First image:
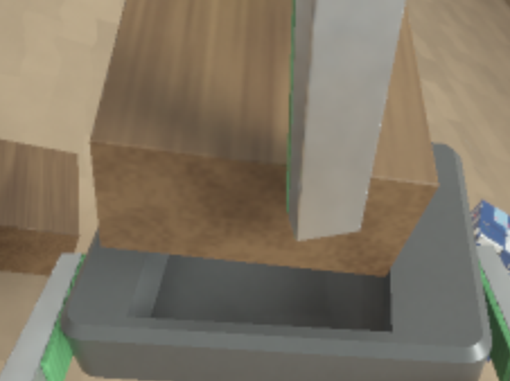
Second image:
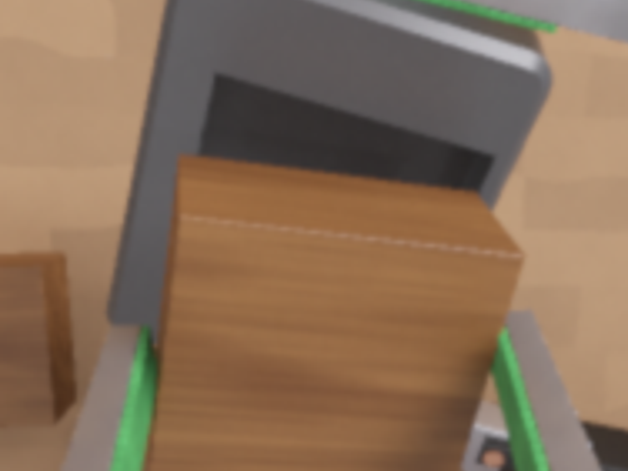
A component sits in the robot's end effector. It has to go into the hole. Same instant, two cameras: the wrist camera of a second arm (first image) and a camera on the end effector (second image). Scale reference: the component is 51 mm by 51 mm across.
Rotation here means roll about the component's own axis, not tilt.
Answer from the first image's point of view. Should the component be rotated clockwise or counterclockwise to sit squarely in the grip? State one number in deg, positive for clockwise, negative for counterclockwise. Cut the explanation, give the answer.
-12
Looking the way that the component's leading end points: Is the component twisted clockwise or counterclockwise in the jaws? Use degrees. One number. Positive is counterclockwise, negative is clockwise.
-12
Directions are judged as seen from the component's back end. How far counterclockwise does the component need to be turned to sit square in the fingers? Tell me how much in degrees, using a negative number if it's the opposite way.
+12
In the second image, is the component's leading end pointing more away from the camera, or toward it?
Away
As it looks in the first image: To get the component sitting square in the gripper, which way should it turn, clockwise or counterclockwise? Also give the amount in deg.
Counterclockwise, 12°
